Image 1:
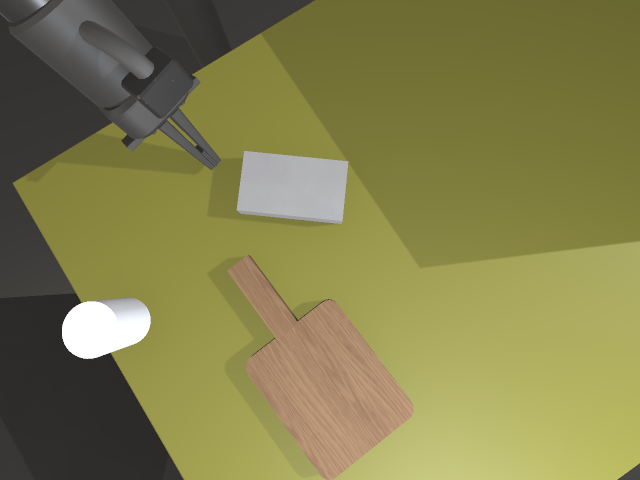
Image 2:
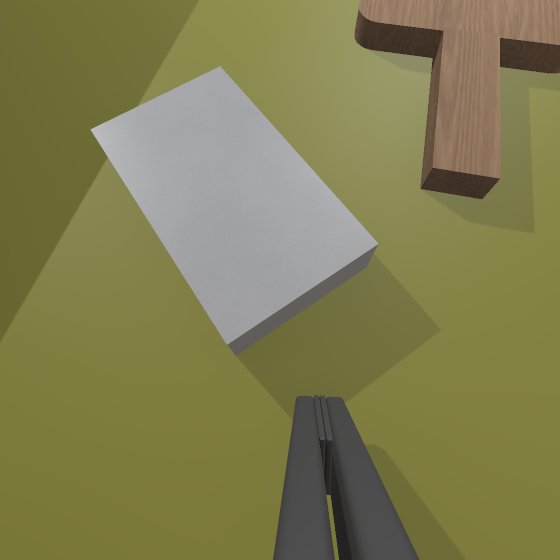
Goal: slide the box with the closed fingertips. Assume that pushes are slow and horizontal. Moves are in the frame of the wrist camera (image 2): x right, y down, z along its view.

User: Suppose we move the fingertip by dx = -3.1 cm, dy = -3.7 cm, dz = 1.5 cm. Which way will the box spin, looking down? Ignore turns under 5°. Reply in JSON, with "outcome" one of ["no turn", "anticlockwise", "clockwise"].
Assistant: {"outcome": "clockwise"}
